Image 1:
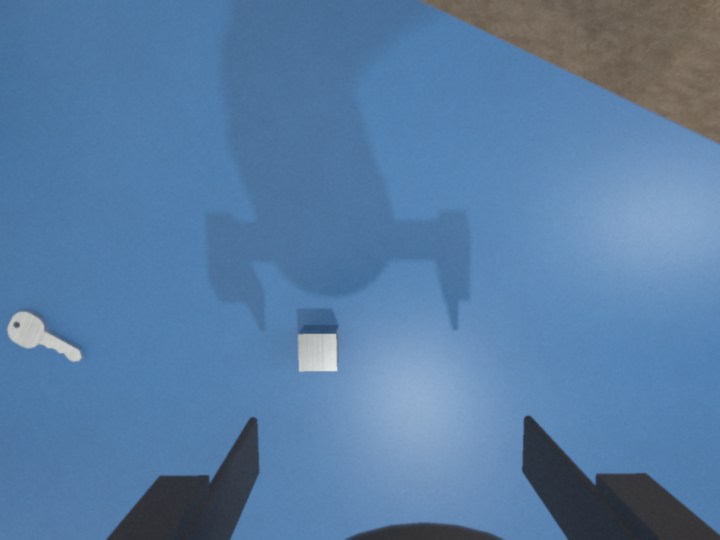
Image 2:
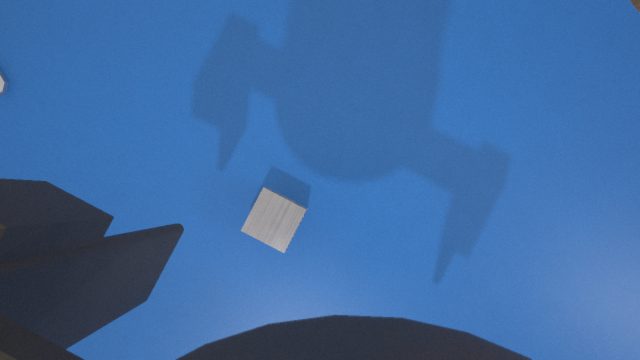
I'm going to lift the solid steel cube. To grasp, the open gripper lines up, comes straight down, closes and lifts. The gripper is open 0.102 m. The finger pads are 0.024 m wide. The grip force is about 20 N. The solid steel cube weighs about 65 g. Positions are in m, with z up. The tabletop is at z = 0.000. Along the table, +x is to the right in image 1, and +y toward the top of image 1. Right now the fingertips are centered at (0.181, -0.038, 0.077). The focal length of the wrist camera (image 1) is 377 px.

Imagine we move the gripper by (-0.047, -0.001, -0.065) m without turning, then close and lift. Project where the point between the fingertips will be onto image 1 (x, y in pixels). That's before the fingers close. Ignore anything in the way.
(298, 381)

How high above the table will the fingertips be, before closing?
0.012 m

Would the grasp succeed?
No.
